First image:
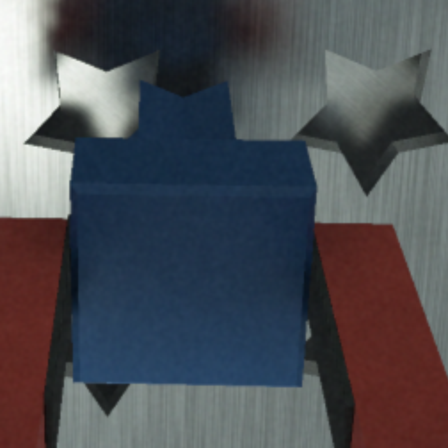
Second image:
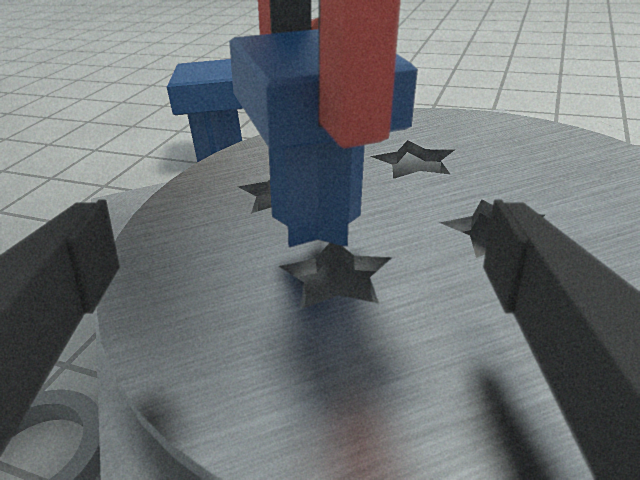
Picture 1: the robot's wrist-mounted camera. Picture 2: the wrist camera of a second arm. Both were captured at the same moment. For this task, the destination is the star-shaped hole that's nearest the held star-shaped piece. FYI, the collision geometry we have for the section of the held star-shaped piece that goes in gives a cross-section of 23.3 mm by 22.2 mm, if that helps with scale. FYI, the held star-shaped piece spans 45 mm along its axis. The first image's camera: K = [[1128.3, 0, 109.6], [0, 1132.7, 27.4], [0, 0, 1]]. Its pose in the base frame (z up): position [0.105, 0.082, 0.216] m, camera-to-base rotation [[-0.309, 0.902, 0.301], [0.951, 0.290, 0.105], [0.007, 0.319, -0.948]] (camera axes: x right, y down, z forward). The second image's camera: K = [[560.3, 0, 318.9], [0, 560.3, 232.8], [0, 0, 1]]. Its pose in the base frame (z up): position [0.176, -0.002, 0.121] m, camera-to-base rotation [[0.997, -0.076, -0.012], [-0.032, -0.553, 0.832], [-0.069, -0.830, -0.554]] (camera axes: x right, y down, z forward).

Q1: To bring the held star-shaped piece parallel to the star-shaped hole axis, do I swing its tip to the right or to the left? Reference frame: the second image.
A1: Right

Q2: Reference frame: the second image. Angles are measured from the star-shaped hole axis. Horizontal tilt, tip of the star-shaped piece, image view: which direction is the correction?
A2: Right

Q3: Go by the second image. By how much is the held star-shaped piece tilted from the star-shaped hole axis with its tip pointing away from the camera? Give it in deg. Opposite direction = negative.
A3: 1

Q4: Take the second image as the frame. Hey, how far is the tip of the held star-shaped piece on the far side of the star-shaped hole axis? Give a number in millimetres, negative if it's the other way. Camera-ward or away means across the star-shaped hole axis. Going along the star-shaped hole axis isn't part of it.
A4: 12

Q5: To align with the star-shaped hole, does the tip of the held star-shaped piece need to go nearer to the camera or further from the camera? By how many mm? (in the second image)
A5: 12 mm nearer

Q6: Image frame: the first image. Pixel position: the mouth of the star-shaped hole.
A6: [106, 118]

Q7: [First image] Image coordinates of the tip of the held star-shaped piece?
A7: [182, 131]

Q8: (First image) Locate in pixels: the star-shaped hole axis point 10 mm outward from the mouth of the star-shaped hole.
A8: [106, 142]

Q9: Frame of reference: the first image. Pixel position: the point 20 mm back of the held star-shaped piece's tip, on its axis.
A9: [185, 193]

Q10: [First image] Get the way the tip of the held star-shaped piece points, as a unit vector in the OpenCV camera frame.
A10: [0.04, -0.38, 0.92]

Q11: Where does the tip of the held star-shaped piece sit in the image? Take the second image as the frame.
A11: [316, 226]

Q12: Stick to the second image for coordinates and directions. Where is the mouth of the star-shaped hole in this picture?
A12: [336, 273]

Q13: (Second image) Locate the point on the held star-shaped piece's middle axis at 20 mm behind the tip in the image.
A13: [317, 157]

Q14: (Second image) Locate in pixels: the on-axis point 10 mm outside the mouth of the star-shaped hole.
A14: [334, 239]

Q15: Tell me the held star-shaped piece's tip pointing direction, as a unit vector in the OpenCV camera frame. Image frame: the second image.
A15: [-0.01, 0.82, 0.57]

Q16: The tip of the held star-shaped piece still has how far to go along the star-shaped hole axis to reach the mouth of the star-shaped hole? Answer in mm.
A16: 6 mm

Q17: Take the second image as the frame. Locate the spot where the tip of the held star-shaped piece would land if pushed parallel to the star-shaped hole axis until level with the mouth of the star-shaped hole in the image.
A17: [318, 246]

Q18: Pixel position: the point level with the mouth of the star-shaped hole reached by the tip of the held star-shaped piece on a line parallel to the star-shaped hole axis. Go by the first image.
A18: [179, 117]
